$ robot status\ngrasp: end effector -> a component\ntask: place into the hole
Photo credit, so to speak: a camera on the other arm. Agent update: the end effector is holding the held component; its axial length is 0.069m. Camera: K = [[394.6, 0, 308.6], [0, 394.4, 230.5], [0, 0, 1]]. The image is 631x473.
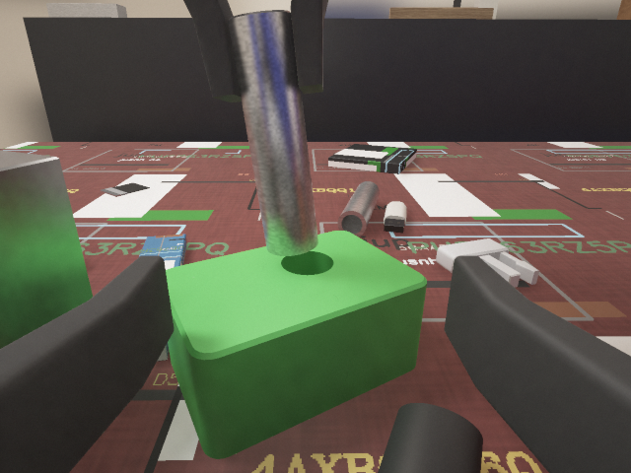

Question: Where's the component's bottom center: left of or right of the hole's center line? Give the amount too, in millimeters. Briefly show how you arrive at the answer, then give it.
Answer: Bottom at x=292, y=244, hole at x=307, y=262
Gap along the axis ≈ 7.0 mm
Pushed straight in, it lands at x=292, y=262
Its miss has a component of 14.4 px left
Scale that way ≈ 2.88 px/mm
Offset = 14.4 / 2.88 = 5.0 mm
Answer: Left, 5.0 mm
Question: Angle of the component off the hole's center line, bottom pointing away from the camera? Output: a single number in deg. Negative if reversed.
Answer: 0
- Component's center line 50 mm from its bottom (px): x=270, y=89
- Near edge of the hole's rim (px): x=307, y=275
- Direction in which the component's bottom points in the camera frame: [0.11, 0.92, 0.38]
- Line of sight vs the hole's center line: 63°
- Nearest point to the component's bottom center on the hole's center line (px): x=307, y=244
